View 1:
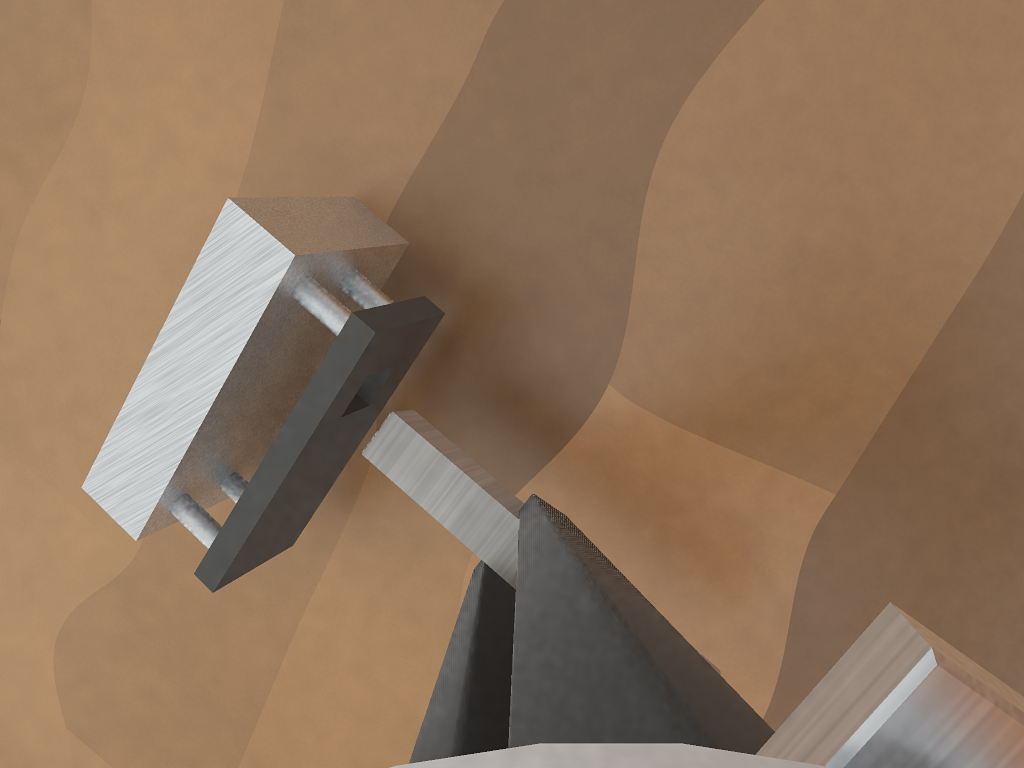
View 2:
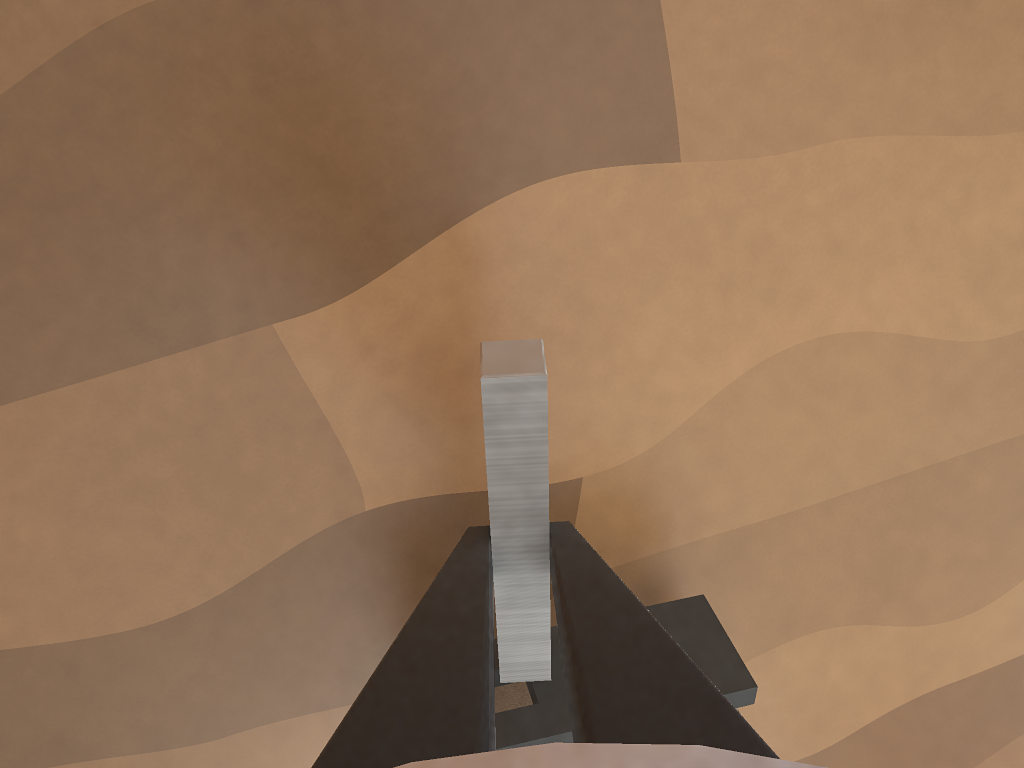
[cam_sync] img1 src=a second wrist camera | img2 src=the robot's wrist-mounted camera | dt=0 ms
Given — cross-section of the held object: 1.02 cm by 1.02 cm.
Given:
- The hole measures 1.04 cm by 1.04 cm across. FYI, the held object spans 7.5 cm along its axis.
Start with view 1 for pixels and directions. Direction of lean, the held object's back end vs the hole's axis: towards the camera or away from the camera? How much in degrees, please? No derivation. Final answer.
towards, 2°
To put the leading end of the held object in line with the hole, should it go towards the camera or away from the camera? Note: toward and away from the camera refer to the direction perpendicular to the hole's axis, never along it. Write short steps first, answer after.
View 1: tip at (387, 430), hole at (368, 391)
View 2: tip at (524, 661), hole at (507, 688)
Let g be the gap along the axis, d the offset away from view 1's camera, and s the offset downward in view 1
s ≈ 3.2 mm
In view 1 it looks 7.5 mm out along the axis: 0.96 g + 0.29 d = 7.5
In view 2 it looks 5.0 mm out along the axis: 0.61 g + 0.76 d - 0.23 s = 5.0
Solving: g = 7.3 mm, d = 1.7 mm
Answer: towards
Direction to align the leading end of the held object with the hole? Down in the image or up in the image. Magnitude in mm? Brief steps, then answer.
Tip at (387, 430), hole at (368, 391)
Gap along the axis ≈ 7.4 mm
Pushed straight in, it lands at (359, 405)
Its miss has a component of 16.9 px down in the image
Scale that way ≈ 5.27 px/mm
Offset = 16.9 / 5.27 = 3.2 mm
Answer: up, 3.2 mm
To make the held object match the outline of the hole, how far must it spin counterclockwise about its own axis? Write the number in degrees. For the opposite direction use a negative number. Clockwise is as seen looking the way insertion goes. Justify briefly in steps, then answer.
Across its tip, its midline runs from (371, 451) to (402, 409)
Matched to the hole, that would run from (374, 450) to (399, 410)
So it's rolled about 12° clockwise
Answer: 12
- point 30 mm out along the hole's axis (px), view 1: (486, 494)
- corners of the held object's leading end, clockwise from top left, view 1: (391, 410), (412, 408), (382, 448), (360, 453)
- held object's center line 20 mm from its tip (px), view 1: (465, 498)
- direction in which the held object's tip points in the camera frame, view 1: [-0.76, -0.62, 0.21]
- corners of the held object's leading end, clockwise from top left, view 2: (498, 642), (547, 640), (551, 681), (500, 684)
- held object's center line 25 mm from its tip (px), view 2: (521, 576)
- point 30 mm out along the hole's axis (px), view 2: (505, 585)
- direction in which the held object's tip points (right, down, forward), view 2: [0.03, 0.81, 0.58]
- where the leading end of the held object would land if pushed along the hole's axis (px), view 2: (524, 685)
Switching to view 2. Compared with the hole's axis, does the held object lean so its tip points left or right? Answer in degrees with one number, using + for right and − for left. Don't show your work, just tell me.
1
